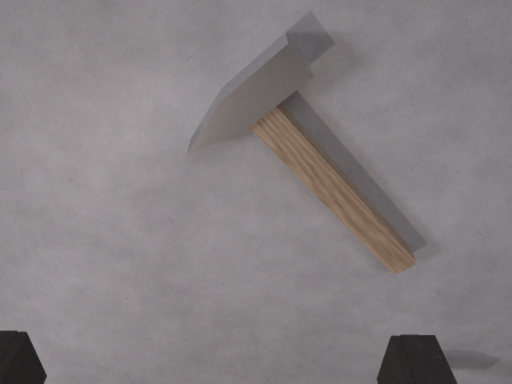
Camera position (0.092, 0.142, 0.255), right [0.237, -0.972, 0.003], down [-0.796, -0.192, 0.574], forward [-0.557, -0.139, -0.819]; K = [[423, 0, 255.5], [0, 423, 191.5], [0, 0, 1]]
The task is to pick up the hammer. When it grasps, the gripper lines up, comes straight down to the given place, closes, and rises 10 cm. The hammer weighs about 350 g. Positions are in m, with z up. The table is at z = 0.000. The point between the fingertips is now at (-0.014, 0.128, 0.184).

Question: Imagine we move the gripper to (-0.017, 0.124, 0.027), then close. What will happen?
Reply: The fingers miss it, and close on air.
